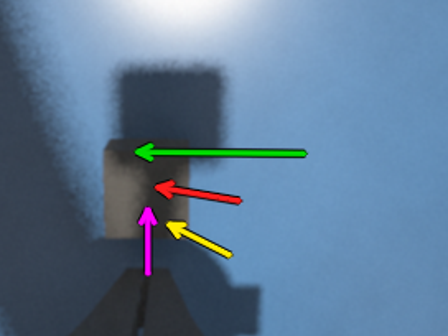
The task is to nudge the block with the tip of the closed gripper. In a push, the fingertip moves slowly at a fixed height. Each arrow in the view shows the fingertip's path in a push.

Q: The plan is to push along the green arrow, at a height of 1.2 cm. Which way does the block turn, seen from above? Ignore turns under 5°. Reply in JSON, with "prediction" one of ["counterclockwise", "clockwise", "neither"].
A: {"prediction": "counterclockwise"}
